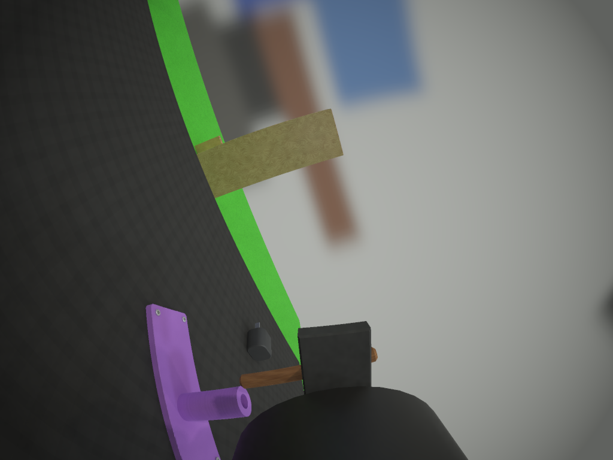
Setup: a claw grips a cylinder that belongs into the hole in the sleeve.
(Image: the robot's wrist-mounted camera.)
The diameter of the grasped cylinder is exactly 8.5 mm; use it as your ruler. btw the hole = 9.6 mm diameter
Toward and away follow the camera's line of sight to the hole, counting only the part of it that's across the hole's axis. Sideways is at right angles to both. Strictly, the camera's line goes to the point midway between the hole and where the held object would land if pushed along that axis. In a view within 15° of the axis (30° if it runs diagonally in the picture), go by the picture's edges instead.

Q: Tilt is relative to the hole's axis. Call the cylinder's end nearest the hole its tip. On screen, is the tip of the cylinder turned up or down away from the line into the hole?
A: up
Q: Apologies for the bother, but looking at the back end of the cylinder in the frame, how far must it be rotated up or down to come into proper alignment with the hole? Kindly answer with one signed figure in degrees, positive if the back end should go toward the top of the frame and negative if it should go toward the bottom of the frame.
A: +3°
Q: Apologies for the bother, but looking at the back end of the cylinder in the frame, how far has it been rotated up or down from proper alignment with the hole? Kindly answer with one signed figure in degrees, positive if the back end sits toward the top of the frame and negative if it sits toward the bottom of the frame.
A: -3°
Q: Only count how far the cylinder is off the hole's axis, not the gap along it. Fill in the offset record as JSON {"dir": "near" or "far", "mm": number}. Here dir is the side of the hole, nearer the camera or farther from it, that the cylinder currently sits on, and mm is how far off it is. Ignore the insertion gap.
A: {"dir": "near", "mm": 9.4}
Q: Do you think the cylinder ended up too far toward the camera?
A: Yes
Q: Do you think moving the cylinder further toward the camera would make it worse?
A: Yes
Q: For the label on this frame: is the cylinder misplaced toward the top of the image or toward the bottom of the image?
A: Top
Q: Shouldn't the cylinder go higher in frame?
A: No
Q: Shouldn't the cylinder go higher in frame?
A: No
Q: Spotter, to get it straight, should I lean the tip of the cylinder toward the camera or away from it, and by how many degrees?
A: Away from the camera, 2°
